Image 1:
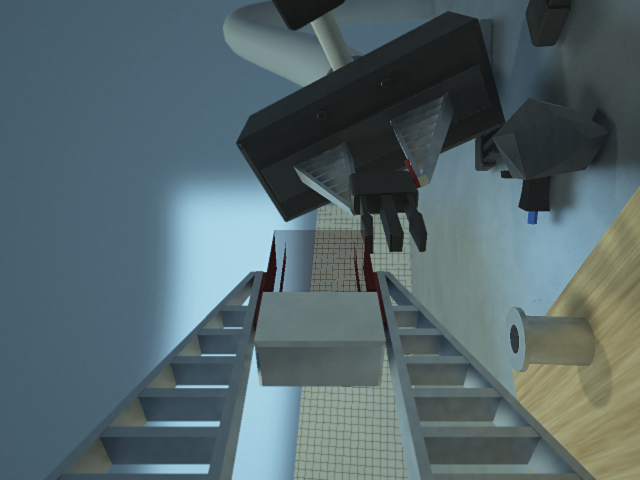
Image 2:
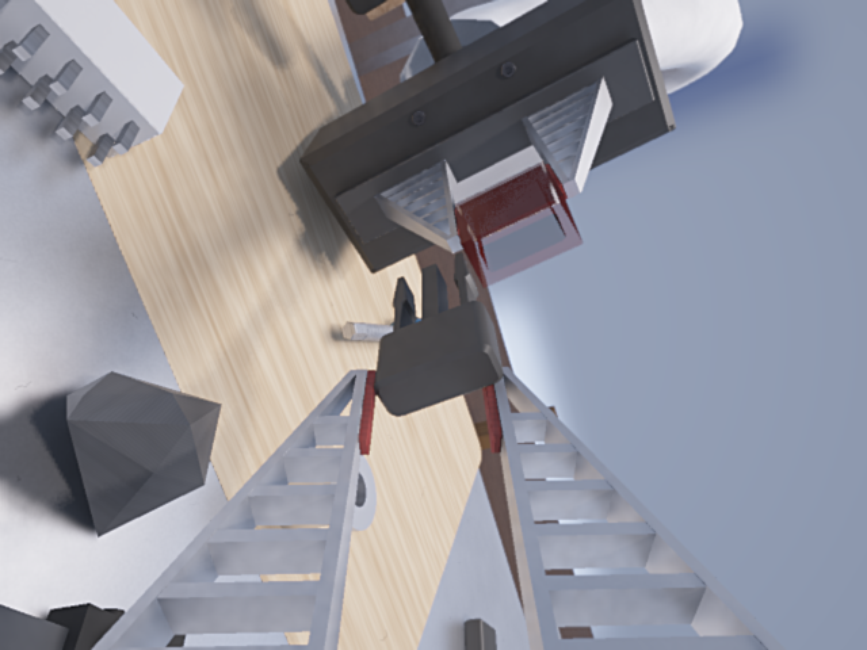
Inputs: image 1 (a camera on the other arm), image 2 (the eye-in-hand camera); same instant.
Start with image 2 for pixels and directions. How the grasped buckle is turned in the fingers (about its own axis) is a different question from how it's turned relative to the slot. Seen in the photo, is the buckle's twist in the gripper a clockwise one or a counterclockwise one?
It's a counterclockwise twist.
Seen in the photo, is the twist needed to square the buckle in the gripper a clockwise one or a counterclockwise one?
It's a clockwise twist.
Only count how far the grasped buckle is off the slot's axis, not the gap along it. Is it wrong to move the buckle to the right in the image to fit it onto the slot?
No
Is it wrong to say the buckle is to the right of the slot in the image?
Yes
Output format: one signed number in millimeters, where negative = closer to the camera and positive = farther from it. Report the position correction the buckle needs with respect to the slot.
-4
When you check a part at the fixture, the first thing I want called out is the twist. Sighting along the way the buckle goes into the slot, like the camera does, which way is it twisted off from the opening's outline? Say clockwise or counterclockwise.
clockwise
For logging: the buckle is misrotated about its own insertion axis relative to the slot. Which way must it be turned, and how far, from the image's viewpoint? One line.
counterclockwise 3 degrees
